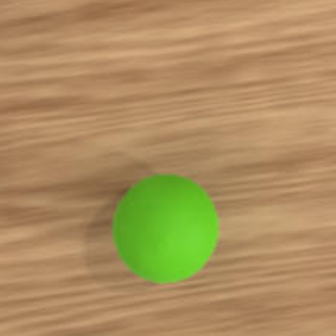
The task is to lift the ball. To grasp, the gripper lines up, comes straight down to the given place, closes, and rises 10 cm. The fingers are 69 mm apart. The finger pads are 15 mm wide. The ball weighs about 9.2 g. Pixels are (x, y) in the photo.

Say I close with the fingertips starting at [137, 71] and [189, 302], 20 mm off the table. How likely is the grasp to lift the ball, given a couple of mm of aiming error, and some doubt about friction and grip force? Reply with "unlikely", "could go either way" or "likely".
could go either way
